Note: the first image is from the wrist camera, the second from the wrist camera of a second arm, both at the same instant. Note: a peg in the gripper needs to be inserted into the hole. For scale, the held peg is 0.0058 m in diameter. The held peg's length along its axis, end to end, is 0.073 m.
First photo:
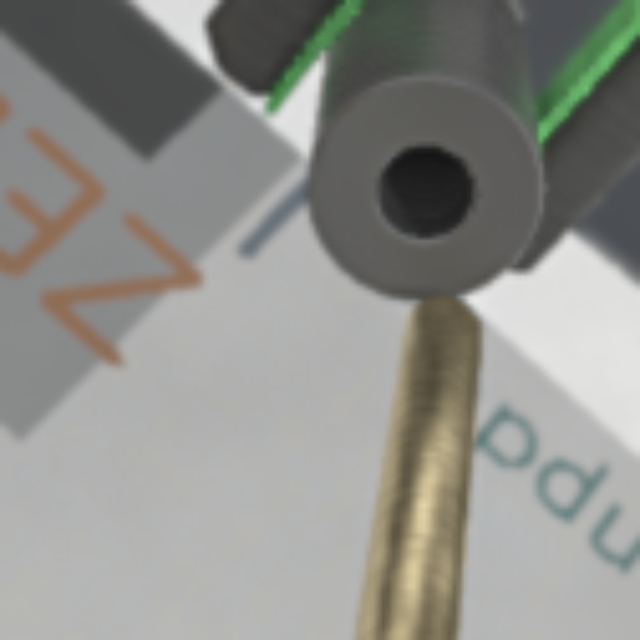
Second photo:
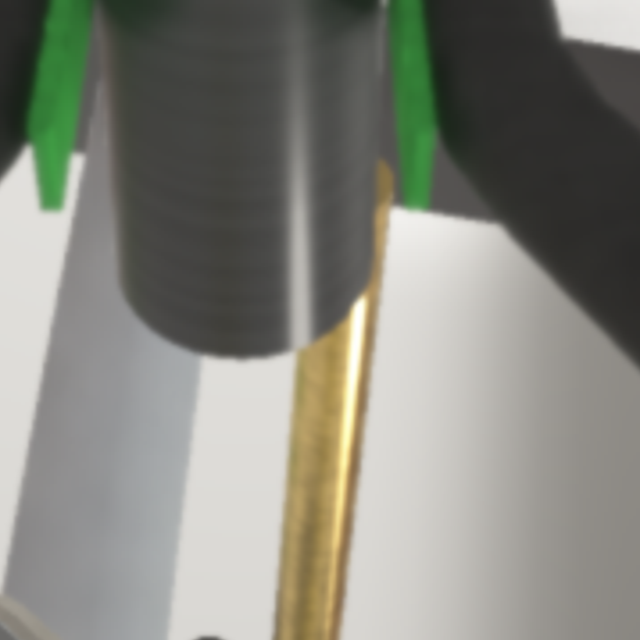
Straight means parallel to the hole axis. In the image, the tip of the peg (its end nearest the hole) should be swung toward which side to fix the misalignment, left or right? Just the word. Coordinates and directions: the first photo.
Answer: left
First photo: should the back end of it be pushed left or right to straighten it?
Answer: right
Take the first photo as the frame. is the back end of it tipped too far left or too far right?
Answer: left
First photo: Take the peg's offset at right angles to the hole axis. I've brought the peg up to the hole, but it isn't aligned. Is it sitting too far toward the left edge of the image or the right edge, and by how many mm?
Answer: The right edge, 1 mm
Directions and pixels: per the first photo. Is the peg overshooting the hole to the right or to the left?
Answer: right
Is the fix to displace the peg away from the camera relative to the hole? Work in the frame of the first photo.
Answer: No
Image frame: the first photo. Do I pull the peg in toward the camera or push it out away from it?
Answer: Pull it in toward the camera, 10 mm.
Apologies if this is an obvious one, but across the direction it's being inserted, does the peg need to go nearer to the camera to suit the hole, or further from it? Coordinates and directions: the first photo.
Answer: nearer
